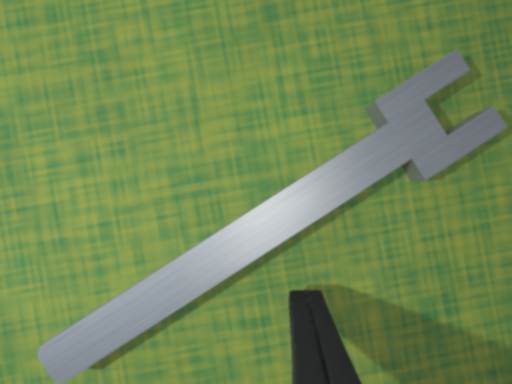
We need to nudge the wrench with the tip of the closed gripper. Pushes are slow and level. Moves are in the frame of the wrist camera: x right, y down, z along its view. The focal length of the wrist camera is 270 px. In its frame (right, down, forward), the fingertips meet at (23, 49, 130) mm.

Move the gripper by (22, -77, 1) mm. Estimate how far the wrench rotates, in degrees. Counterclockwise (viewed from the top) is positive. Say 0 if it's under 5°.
12
